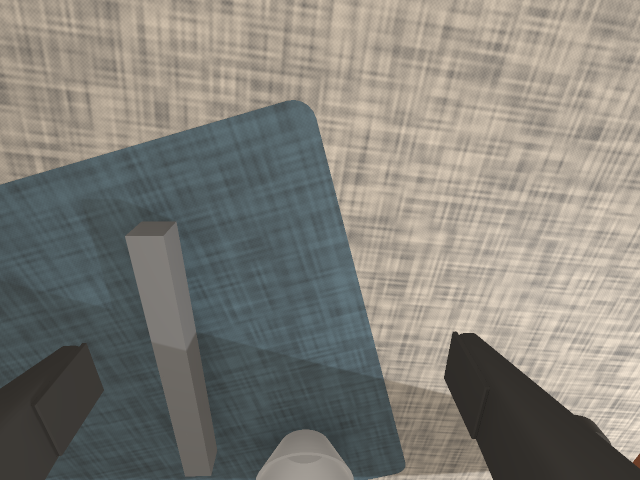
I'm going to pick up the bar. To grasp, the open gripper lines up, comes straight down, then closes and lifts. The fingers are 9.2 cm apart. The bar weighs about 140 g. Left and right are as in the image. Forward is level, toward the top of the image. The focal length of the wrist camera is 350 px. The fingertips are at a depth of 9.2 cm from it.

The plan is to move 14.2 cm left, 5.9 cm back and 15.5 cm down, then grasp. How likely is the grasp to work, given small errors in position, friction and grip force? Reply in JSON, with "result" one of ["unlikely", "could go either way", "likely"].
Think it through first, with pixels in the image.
Open fingertips: (34, 272) and (164, 268)
Their height above the table: 1.1 cm
Way in: a finger hits the bar at (154, 268).
Answer: {"result": "unlikely"}

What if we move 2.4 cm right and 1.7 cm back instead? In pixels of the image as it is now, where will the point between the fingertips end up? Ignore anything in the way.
(361, 404)

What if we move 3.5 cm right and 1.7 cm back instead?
(400, 403)
